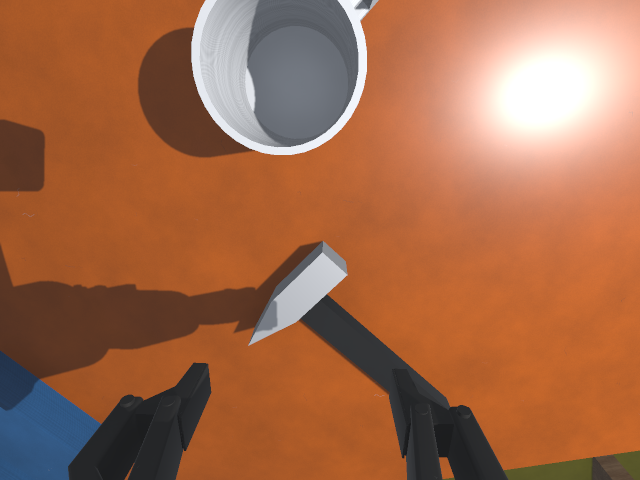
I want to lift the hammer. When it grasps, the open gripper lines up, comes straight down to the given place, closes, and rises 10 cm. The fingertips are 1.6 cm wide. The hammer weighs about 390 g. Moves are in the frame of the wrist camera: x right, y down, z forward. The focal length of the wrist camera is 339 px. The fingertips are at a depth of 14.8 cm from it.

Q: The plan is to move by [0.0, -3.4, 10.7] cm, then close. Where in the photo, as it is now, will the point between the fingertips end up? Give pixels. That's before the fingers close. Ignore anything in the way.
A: [307, 276]

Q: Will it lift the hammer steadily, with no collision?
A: Yes.

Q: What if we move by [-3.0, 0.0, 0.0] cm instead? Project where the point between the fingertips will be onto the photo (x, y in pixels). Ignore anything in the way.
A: [231, 380]

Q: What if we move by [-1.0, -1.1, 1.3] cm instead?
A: [281, 345]

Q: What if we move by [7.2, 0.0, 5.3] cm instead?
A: [425, 343]

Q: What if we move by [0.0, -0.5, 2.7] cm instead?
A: [302, 348]

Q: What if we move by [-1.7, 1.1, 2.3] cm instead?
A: [269, 382]

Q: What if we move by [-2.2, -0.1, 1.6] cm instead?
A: [255, 364]

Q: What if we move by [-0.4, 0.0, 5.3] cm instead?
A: [298, 343]

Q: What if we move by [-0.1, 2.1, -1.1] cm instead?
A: [295, 444]
